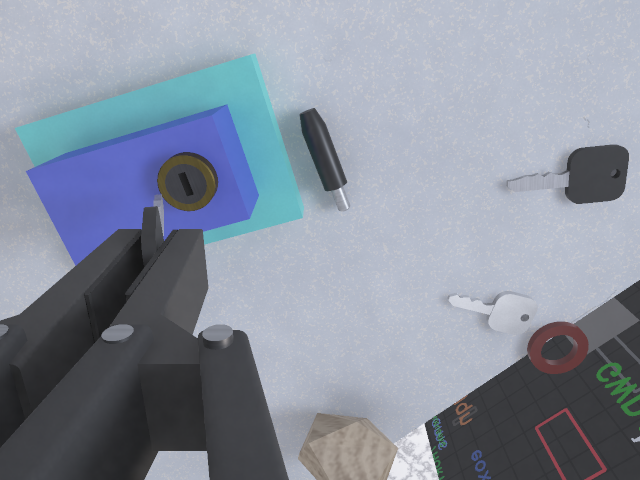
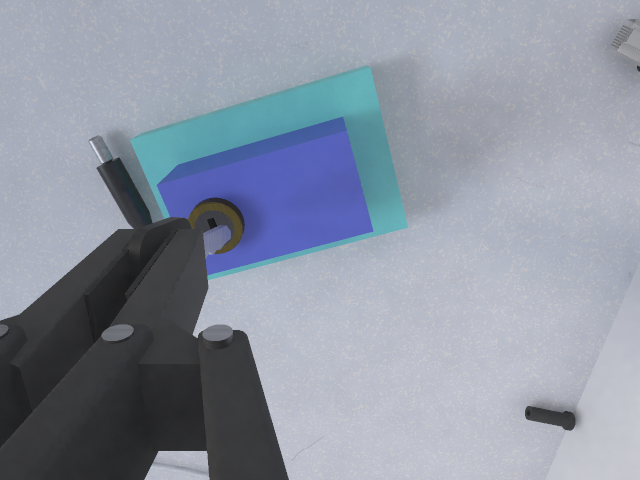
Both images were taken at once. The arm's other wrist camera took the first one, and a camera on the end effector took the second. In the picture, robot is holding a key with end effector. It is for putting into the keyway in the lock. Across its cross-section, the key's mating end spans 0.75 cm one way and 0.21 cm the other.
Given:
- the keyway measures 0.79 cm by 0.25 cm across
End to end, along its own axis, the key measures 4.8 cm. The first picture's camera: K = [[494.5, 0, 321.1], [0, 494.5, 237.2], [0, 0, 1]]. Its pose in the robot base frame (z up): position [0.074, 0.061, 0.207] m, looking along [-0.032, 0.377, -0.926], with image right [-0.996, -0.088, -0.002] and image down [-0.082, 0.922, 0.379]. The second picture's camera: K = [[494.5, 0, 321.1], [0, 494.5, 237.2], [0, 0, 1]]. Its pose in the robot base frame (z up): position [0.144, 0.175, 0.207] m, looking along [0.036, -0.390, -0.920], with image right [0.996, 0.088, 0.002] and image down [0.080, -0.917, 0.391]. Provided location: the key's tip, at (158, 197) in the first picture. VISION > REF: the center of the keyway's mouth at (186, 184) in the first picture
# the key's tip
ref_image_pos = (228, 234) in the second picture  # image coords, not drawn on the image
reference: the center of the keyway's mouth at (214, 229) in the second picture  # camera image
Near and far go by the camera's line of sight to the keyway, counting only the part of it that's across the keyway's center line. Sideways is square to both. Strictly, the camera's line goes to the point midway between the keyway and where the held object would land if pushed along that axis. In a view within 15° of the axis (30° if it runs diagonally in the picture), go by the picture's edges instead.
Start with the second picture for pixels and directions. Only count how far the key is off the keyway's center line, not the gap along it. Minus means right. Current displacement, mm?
-4.7 mm
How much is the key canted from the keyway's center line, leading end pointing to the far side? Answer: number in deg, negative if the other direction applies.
+1
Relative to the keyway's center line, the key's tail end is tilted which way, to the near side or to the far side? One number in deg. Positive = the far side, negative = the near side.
-1
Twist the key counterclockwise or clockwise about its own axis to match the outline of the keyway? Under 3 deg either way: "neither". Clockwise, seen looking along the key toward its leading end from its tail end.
counterclockwise
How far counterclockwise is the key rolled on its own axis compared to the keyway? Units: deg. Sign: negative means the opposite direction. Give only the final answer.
-16
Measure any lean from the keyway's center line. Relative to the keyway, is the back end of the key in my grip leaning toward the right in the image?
No
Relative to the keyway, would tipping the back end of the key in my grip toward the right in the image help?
Yes
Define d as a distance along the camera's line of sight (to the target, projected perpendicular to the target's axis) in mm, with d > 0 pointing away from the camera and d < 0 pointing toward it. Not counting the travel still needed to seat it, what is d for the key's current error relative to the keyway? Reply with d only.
-4.4
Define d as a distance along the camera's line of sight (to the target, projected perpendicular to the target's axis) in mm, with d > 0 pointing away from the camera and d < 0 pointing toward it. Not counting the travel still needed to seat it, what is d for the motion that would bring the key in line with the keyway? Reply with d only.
4.4
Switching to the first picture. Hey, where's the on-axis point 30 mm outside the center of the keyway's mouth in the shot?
(157, 215)
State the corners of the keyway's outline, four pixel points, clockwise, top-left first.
(177, 173), (185, 171), (194, 194), (186, 196)
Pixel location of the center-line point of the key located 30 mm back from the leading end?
(157, 248)
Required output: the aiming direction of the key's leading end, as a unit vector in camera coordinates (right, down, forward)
[-0.26, -0.50, 0.83]
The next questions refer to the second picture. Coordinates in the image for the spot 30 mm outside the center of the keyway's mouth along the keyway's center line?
(193, 269)
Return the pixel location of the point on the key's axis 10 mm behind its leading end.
(213, 242)
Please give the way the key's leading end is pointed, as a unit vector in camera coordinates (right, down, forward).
[0.26, -0.23, 0.94]
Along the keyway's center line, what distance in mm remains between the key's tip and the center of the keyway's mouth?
9.1 mm
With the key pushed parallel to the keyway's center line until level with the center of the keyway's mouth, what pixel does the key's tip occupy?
(232, 224)
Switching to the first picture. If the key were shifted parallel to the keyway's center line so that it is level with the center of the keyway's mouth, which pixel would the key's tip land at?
(167, 189)
